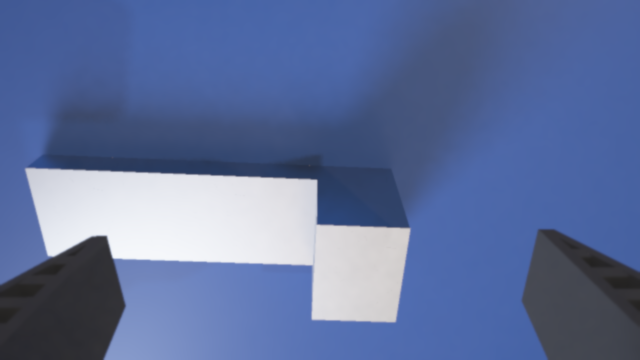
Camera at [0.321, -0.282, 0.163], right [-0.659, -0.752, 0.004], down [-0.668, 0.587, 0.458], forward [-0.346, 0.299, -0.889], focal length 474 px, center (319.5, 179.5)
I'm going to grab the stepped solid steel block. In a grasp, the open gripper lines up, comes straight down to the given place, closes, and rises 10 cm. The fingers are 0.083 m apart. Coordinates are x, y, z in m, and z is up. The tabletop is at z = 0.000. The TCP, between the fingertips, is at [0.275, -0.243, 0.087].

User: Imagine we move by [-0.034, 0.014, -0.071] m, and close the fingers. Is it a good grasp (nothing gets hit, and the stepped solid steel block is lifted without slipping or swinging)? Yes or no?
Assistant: Yes

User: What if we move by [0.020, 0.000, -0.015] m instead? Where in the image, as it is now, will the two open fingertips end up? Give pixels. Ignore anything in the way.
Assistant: [66, 171] and [453, 165]

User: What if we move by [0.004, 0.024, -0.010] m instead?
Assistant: [52, 289] and [410, 284]

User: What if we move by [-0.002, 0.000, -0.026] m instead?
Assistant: [162, 211] and [492, 207]

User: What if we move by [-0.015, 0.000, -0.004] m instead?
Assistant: [178, 300] and [555, 295]

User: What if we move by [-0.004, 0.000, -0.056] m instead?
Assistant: [196, 166] and [464, 162]
